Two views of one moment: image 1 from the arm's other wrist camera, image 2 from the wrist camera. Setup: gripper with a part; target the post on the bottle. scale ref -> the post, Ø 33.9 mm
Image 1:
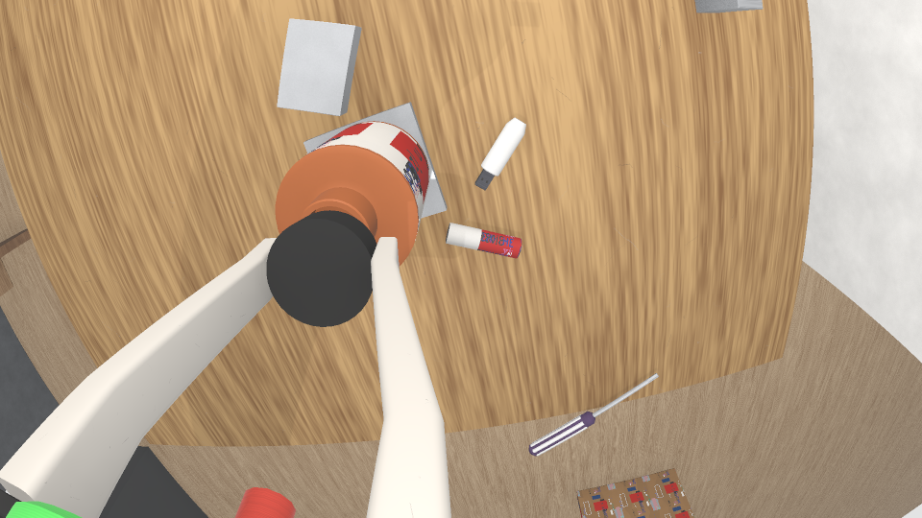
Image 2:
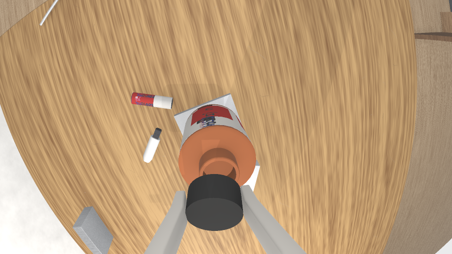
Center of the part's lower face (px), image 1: (331, 259)
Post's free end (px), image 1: (332, 236)
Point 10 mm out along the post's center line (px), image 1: (326, 245)
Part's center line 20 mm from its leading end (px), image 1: (319, 273)
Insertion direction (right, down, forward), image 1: [0.00, -0.43, 0.90]
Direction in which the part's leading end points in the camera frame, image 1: [-0.08, -0.23, 0.97]
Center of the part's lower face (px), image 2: (214, 192)
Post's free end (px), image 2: (219, 175)
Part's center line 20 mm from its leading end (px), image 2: (214, 214)
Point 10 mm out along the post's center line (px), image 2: (220, 182)
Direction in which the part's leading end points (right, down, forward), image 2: [-0.03, -0.52, 0.85]
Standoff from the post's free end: 23.0 mm
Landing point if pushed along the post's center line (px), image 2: (212, 176)
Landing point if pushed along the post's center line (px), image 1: (344, 236)
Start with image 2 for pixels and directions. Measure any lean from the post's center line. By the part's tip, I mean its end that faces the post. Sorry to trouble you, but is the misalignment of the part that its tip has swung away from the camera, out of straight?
No
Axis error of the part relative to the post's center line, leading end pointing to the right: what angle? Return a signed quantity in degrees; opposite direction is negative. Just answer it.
5
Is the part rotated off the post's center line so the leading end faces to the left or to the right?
Right
